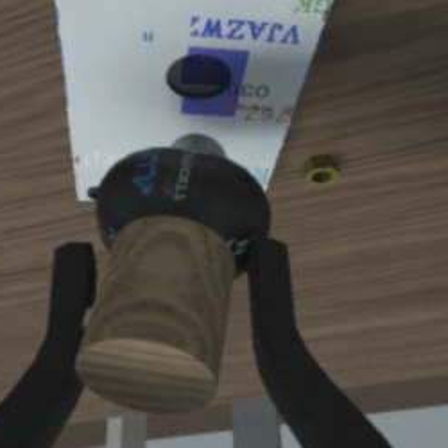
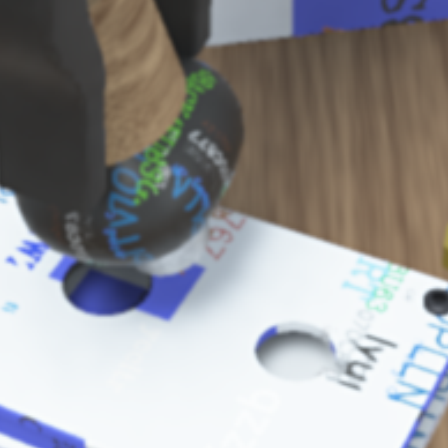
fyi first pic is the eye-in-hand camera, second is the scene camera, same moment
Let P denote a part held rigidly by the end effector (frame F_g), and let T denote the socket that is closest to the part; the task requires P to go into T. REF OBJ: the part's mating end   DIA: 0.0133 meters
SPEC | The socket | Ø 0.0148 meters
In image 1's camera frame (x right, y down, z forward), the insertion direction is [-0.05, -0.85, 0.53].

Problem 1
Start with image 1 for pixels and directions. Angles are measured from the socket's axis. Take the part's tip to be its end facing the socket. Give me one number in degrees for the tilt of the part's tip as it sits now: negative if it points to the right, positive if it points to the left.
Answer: -10°

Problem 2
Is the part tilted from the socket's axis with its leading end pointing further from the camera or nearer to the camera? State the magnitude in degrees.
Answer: further, 13°

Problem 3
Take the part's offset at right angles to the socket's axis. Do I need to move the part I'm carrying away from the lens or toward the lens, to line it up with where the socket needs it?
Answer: I need to move it toward the lens.
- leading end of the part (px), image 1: (198, 155)
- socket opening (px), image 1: (198, 77)
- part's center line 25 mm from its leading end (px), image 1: (179, 236)
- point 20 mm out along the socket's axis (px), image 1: (200, 149)
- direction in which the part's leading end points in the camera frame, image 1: [0.11, -0.70, 0.71]
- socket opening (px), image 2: (107, 282)
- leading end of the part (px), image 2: (169, 243)
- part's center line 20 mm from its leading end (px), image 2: (129, 156)
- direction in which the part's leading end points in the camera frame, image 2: [0.32, 0.69, 0.65]
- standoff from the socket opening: 13.0 mm
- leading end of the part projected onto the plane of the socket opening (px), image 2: (172, 302)
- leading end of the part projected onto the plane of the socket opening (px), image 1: (197, 110)
